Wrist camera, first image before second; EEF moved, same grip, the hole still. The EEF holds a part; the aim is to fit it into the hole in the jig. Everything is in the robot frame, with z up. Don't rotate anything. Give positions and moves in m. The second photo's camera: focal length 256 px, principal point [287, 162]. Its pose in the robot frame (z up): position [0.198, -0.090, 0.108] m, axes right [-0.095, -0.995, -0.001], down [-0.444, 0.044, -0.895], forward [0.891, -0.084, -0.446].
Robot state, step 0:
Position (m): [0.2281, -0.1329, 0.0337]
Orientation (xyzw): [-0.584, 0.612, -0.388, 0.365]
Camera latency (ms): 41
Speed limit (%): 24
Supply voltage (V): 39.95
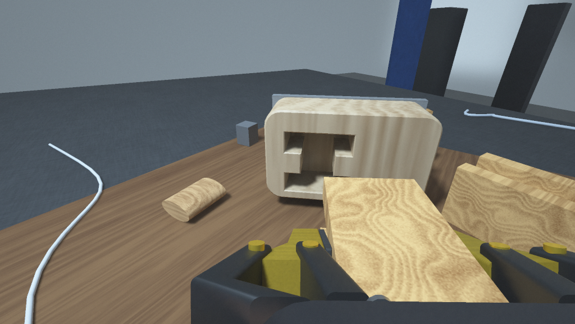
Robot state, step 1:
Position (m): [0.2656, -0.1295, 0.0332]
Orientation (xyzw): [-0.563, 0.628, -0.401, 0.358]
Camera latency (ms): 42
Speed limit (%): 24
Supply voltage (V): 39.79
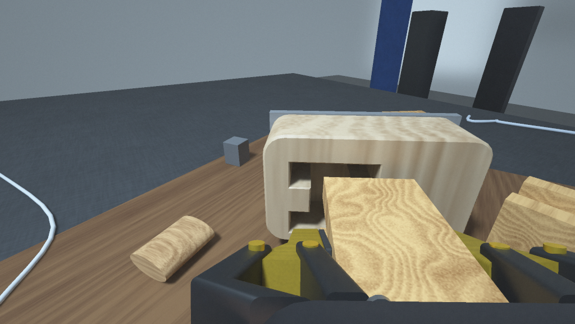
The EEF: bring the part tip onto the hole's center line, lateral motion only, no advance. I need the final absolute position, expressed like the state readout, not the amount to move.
[0.2678, -0.1161, 0.0340]
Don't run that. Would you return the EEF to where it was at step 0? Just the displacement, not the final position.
[-0.0375, -0.0034, 0.0005]
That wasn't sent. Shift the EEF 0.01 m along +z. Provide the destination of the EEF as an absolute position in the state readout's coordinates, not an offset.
[0.2656, -0.1295, 0.0432]
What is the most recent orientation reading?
[-0.563, 0.628, -0.401, 0.358]
